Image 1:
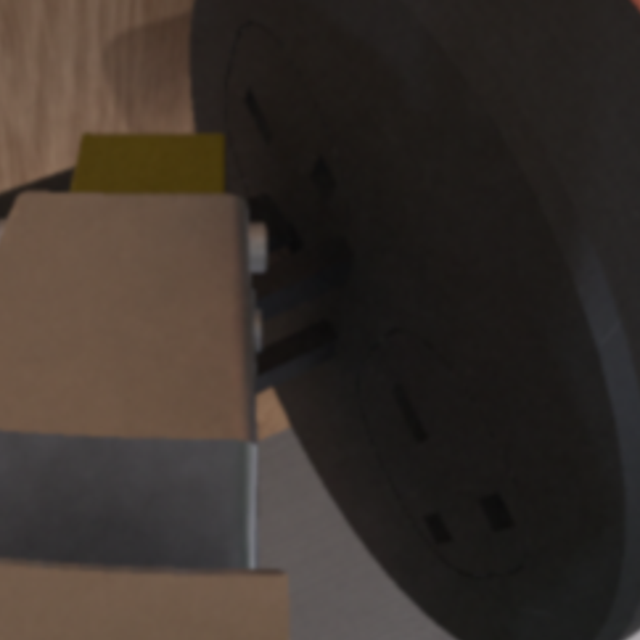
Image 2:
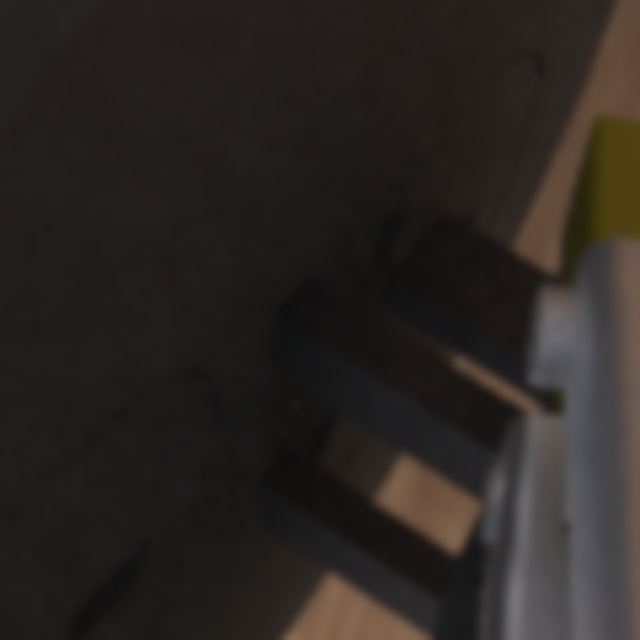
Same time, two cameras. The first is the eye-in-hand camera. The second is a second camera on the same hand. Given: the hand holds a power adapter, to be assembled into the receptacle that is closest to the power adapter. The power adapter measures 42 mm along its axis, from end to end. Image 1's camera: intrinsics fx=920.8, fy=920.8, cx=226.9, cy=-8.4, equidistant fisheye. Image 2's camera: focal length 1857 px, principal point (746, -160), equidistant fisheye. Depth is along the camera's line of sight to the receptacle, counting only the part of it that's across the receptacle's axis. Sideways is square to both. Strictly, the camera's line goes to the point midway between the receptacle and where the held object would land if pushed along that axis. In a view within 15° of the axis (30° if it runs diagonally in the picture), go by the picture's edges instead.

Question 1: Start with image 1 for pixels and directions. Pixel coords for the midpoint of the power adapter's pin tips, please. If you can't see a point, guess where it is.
(304, 252)
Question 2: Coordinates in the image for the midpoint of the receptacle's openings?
(279, 158)
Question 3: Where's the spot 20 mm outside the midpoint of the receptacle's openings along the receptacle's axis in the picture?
(152, 201)
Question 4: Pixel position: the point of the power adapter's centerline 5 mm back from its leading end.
(275, 265)
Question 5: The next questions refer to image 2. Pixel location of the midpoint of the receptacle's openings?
(409, 286)
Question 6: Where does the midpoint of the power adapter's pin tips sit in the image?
(355, 320)
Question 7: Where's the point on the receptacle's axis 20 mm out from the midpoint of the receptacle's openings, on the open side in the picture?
(627, 410)
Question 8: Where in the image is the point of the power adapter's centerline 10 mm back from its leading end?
(470, 393)
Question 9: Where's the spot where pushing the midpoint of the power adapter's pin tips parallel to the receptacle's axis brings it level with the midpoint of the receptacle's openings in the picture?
(345, 314)
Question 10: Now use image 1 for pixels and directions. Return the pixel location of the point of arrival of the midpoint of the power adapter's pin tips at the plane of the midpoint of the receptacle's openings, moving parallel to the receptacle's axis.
(309, 250)
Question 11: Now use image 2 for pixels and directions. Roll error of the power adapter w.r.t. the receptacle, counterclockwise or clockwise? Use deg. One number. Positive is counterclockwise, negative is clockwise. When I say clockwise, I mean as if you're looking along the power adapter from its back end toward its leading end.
15
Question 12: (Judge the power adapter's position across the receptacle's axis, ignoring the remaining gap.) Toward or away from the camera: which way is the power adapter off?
Toward the camera
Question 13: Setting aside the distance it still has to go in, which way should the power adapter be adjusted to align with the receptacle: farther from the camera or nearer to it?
Farther
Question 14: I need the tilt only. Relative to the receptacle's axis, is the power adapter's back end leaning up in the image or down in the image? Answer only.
down
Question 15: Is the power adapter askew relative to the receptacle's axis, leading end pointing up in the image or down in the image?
up
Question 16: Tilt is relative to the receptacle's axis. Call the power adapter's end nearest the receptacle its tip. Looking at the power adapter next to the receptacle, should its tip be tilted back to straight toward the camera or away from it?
Its tip should be tilted back toward the camera.
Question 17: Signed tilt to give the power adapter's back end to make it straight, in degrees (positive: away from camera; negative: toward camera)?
+2°
